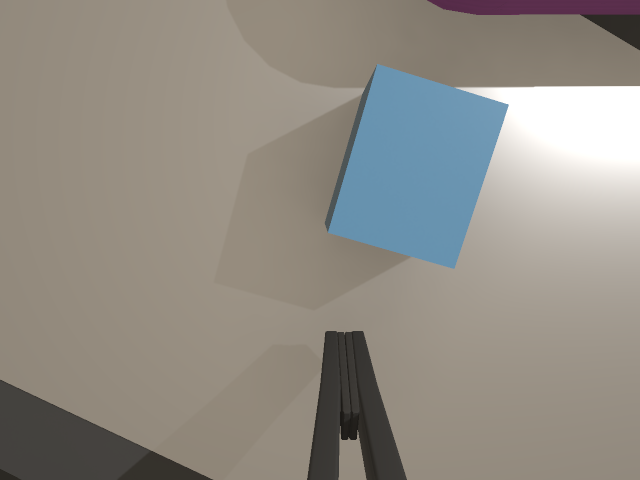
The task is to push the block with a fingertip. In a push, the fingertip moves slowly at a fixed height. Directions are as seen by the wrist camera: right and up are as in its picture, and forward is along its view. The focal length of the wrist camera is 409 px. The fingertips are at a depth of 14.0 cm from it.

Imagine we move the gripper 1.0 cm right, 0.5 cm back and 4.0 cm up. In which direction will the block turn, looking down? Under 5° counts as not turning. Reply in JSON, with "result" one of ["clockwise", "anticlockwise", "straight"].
{"result": "straight"}
